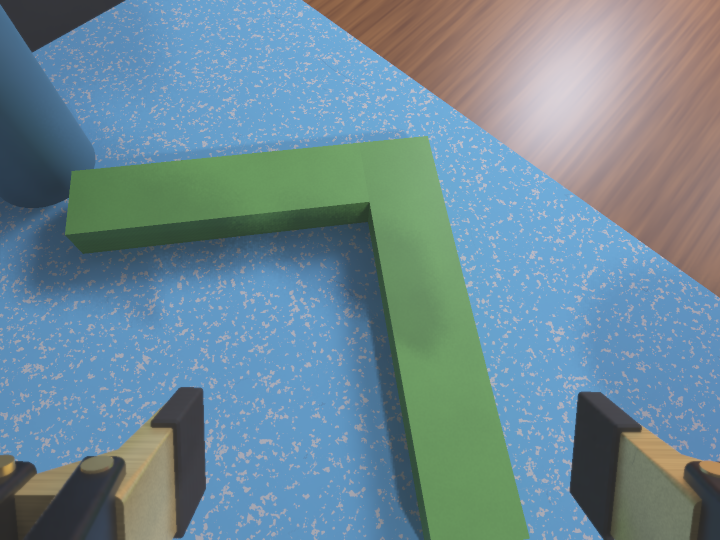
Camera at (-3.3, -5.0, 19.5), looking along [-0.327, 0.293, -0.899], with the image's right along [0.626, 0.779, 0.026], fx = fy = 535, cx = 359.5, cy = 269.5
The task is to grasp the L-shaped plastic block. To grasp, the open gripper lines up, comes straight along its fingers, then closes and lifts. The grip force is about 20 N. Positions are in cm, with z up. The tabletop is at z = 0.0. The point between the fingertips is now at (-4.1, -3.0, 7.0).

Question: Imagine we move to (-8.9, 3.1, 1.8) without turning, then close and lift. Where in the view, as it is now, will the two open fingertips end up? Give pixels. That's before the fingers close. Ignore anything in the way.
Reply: (311, 252) and (531, 256)

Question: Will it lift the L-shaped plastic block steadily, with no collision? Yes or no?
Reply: Yes

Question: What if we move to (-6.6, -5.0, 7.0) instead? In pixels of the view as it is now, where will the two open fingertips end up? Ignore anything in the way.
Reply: (73, 409) and (436, 412)

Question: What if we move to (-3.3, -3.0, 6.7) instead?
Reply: (229, 472) and (594, 475)

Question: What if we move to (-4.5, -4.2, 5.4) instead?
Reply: (173, 466) and (507, 469)

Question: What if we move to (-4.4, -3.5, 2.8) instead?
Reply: (218, 464) and (499, 466)

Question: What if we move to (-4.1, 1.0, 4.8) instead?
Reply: (347, 359) and (636, 362)
